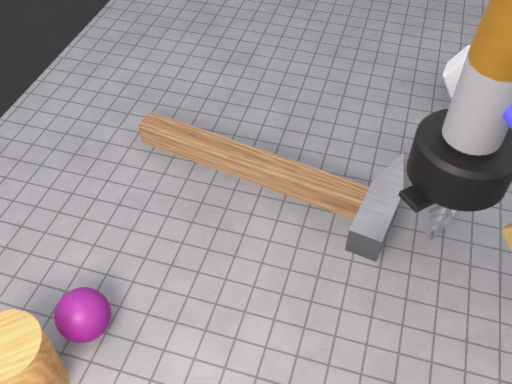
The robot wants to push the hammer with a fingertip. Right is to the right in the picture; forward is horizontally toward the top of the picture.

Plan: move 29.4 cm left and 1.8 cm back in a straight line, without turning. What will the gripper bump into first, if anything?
The hammer
